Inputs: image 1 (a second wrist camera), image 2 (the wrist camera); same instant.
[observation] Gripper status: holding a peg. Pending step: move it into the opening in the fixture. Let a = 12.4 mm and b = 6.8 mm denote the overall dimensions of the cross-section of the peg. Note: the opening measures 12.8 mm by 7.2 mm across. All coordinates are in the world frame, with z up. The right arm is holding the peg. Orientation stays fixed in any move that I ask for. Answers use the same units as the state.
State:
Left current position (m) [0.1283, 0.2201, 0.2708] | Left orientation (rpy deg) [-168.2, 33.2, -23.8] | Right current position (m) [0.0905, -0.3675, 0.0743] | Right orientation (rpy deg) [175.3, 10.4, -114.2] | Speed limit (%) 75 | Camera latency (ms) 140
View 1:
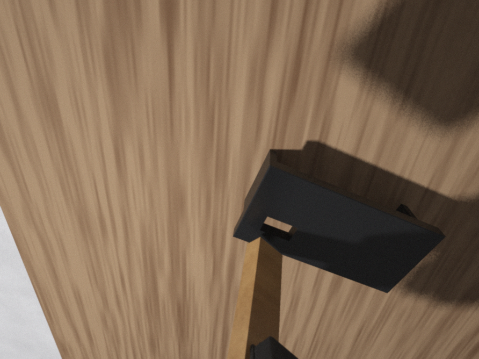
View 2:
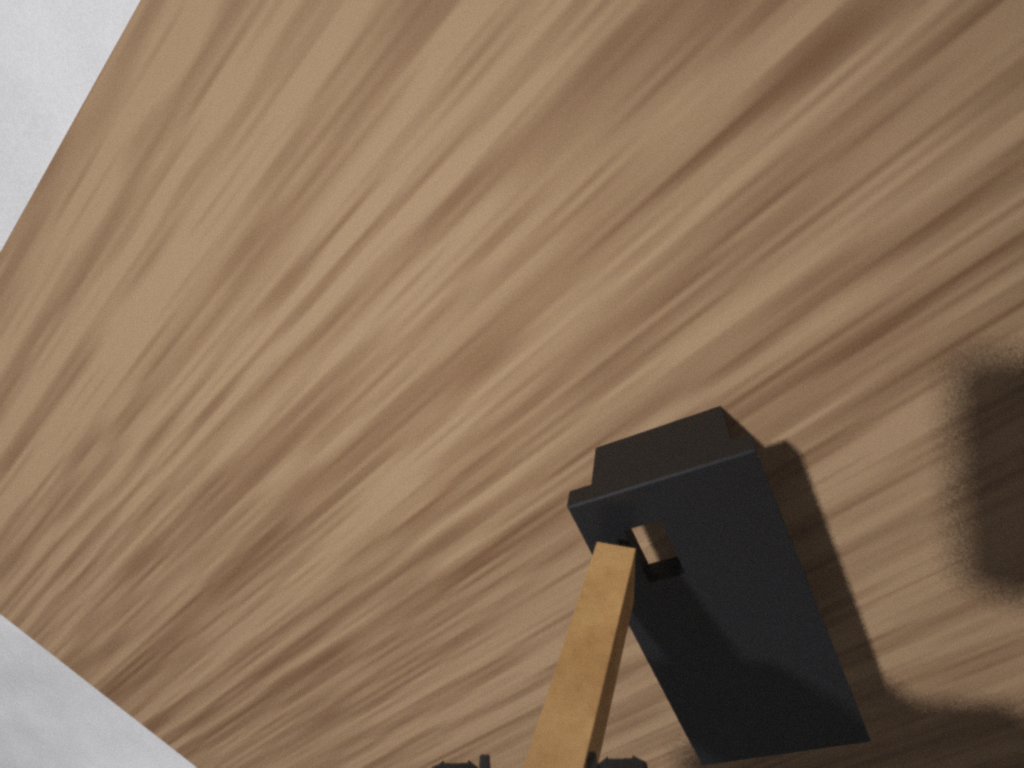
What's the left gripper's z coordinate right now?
0.2708 m
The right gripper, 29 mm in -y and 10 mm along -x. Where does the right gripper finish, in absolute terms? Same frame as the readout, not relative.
[0.0805, -0.3965, 0.0743]
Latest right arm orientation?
[175.3, 10.4, -114.2]
